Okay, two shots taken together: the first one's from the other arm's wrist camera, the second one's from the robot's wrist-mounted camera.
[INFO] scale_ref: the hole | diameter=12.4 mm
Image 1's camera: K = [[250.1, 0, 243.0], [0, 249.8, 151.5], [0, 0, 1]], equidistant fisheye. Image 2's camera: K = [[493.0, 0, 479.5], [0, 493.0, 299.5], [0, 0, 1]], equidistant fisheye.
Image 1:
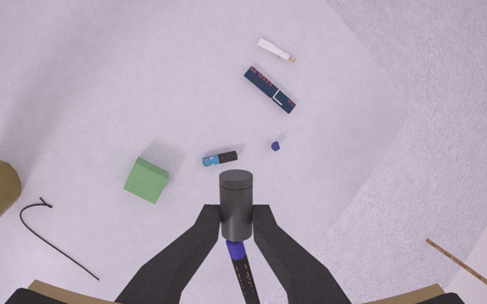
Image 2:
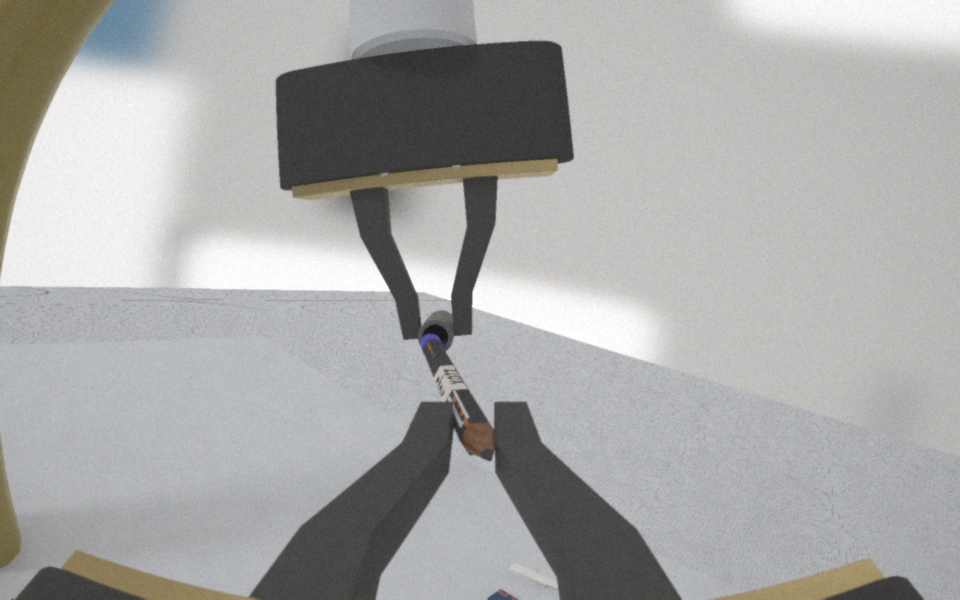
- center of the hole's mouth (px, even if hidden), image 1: (236, 233)
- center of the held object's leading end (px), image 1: (233, 238)
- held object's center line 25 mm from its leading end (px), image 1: (242, 270)
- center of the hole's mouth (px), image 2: (435, 337)
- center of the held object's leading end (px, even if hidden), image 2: (430, 343)
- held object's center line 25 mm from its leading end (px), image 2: (436, 355)
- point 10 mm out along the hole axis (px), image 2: (433, 341)
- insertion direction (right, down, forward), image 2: [0.01, -0.12, 0.99]
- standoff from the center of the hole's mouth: 5 mm
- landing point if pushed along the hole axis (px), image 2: (431, 341)
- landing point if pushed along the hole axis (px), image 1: (233, 231)

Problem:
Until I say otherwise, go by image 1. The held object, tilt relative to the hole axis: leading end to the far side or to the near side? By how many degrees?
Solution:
0.3° to the near side

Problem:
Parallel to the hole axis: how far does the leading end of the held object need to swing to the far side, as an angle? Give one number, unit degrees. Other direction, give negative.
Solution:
0.3

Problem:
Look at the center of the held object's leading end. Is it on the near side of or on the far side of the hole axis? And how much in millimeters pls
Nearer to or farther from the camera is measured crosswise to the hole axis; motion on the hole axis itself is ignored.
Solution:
2 mm to the far side

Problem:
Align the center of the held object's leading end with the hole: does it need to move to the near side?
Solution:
yes

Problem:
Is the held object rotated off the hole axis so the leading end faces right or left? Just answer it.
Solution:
left

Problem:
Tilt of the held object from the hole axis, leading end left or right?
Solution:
left

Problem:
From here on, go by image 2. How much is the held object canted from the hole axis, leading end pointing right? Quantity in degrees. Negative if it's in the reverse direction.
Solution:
-11.9

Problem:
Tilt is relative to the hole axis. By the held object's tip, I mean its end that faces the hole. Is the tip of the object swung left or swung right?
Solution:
It's swung left.
